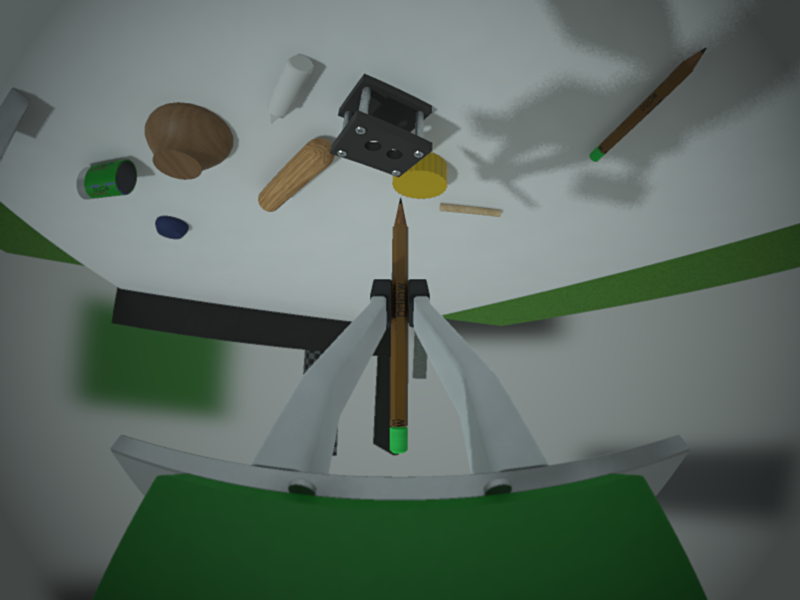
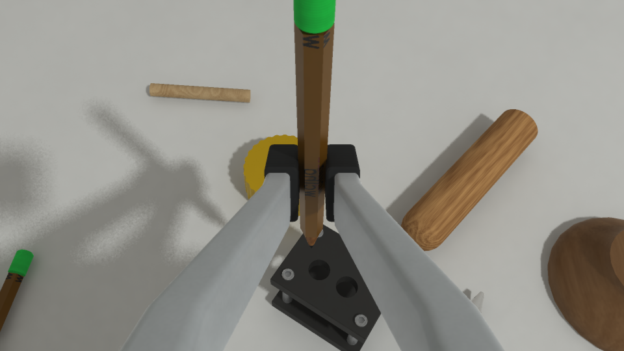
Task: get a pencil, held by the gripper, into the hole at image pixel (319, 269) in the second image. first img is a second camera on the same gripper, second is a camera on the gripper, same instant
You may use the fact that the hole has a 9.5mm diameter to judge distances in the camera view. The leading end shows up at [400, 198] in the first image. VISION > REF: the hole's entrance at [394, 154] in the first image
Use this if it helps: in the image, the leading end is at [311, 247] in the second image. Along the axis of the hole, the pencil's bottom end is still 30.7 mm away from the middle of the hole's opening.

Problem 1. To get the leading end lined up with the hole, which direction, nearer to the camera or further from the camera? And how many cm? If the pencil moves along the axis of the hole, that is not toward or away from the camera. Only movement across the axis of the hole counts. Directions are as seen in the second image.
Further, 0.33 cm

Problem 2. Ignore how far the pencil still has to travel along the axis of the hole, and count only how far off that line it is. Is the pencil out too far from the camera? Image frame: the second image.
No

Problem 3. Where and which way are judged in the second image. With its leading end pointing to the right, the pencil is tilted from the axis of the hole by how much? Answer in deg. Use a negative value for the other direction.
2.3

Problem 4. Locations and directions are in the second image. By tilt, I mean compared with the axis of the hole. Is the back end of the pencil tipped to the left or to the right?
left
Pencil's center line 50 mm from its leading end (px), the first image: [400, 291]
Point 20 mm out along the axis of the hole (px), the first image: [392, 183]
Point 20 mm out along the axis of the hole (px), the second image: [322, 251]
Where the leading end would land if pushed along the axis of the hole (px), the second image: [308, 275]
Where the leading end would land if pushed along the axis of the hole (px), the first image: [403, 152]
